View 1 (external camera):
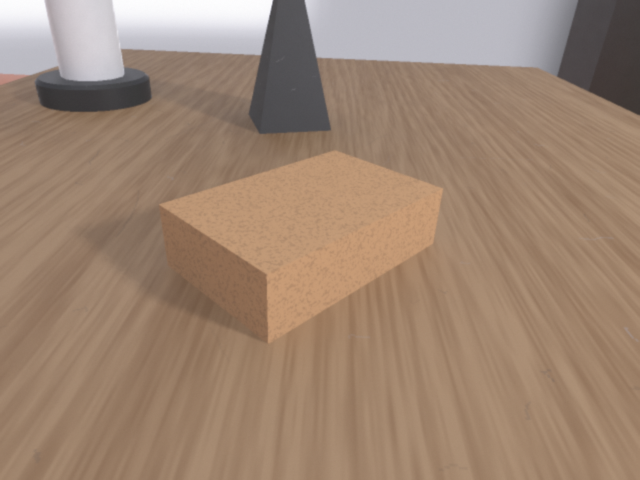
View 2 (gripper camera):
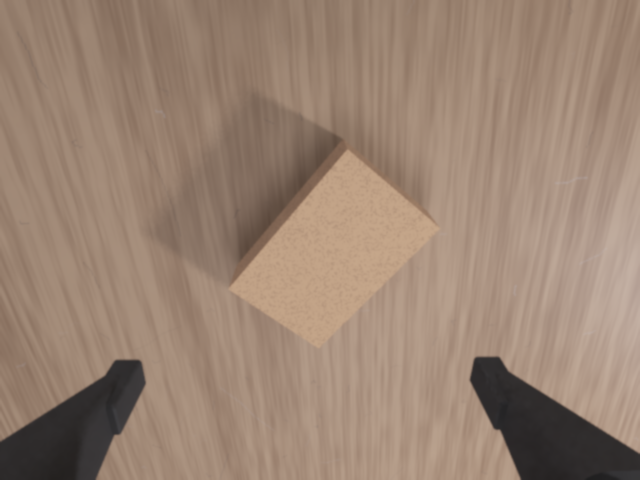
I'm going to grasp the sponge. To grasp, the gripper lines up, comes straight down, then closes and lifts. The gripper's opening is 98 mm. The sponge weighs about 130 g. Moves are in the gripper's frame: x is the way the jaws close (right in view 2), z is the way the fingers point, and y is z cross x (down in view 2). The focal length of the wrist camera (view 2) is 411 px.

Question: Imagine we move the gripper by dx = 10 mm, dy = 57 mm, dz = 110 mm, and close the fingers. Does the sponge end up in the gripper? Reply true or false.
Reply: false
